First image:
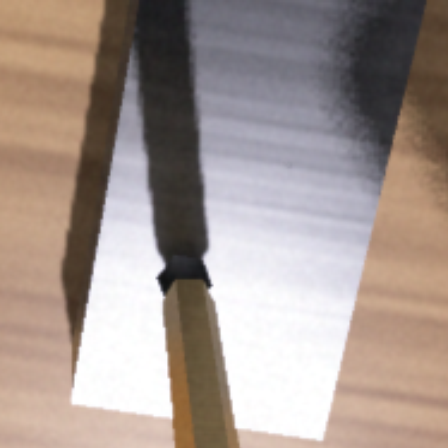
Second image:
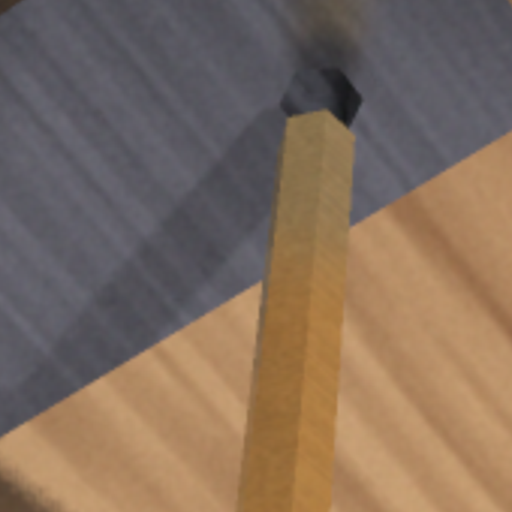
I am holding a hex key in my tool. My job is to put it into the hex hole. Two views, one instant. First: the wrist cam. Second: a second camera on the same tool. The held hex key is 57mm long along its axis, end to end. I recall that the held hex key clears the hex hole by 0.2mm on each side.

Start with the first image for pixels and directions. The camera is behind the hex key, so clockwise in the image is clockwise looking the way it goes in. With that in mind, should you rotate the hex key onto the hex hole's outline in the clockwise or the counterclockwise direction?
Rotate it in the clockwise direction.

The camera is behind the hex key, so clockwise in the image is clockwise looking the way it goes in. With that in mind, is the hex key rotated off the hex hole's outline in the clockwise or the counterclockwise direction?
It's rotated off in the counterclockwise direction.

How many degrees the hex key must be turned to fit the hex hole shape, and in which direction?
9° clockwise
